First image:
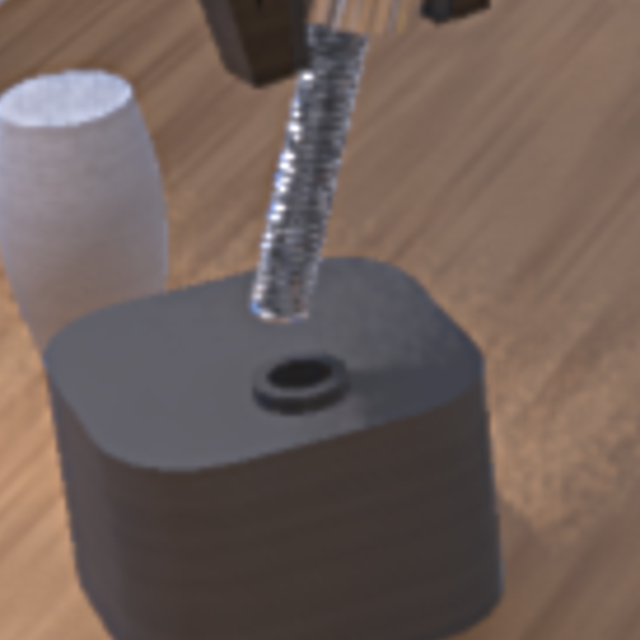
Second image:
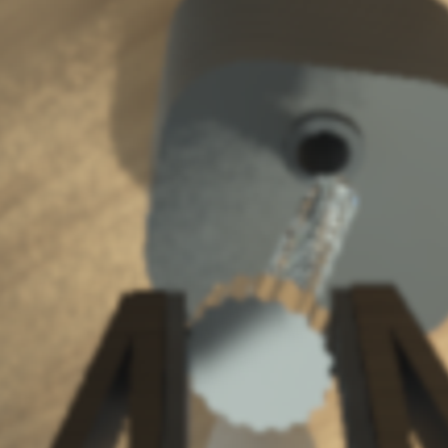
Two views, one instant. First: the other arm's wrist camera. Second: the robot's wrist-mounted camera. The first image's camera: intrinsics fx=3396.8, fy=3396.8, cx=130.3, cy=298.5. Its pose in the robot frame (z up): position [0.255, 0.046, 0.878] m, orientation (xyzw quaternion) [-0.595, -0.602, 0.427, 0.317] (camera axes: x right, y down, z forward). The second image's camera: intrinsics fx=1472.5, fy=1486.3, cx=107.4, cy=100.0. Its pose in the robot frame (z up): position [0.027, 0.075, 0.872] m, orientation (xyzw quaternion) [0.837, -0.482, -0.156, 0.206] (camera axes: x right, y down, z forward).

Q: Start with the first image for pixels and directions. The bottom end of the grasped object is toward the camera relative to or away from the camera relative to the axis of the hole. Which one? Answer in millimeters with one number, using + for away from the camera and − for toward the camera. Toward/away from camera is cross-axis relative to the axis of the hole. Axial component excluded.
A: 1.3
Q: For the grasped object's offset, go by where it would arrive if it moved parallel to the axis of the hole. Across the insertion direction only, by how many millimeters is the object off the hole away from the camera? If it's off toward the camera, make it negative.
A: +1.3 mm
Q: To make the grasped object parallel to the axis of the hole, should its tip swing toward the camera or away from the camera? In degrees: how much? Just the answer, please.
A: 1° toward
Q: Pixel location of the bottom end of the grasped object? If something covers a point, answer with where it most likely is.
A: [278, 310]
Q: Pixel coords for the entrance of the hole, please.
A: [299, 374]
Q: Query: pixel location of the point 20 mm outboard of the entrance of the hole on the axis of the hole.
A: [277, 193]
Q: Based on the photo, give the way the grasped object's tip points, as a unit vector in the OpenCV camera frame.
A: [-0.17, 0.88, 0.44]
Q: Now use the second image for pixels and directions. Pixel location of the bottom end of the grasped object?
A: [331, 198]
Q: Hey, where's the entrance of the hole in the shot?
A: [323, 154]
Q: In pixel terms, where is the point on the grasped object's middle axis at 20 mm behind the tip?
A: [295, 277]
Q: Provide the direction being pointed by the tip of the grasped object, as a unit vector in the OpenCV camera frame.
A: [0.32, -0.35, 0.88]
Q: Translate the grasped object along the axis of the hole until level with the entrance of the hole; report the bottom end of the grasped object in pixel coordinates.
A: [327, 166]
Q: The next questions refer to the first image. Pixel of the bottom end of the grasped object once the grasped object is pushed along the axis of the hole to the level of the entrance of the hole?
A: [286, 369]
